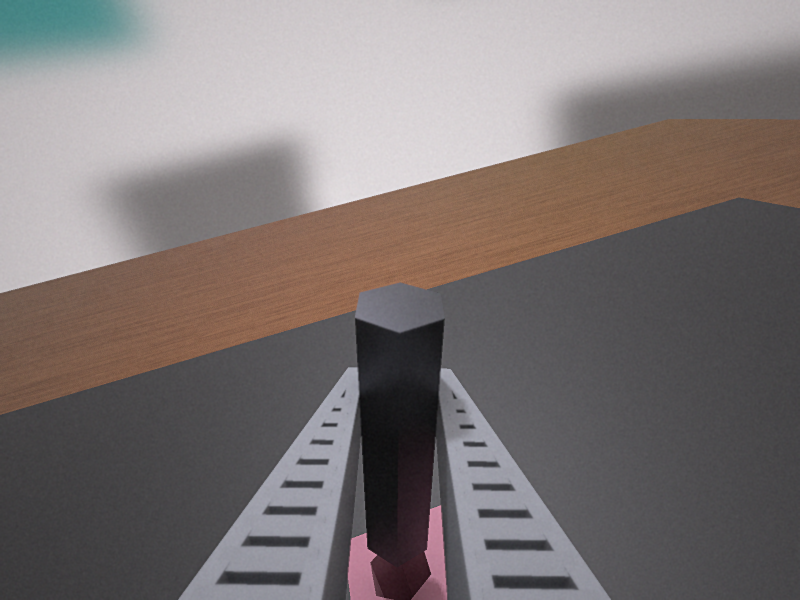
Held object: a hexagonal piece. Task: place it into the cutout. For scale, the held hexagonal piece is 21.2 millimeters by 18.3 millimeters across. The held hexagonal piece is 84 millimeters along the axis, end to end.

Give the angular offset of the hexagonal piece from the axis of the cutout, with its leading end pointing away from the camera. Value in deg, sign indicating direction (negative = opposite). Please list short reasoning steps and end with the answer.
Leading end at (397, 531)
50 mm back along its center line: (398, 418)
If it were straight, that would be at (359, 415)
The difference has a component of 13.8 px toward the camera
At about 2.65 px/mm, that's 13.8 / 2.65 = 5.2 mm
Its back end leans asin(5.2 / 50) = 6° that way, so its leading end points away from the camera
=> 6
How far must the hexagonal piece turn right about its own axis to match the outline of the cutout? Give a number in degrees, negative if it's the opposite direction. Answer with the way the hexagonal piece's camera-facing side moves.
15
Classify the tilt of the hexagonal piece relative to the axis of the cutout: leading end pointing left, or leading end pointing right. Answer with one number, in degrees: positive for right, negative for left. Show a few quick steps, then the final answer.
Leading end at (397, 531)
50 mm back along its center line: (398, 418)
If it were straight, that would be at (359, 415)
The difference has a component of 35.8 px right
At about 3.89 px/mm, that's 35.8 / 3.89 = 9.2 mm
Its back end leans asin(9.2 / 50) = 11° that way, so its leading end points left
=> -11
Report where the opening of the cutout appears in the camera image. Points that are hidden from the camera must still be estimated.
(399, 568)
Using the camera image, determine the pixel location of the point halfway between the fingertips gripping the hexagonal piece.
(399, 381)
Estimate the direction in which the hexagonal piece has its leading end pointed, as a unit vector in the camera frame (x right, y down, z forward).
[-0.01, 0.87, 0.49]
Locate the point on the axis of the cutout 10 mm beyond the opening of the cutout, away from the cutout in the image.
(393, 550)
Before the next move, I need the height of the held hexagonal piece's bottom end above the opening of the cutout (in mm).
19.6 mm
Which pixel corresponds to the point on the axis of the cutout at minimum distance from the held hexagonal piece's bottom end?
(387, 533)
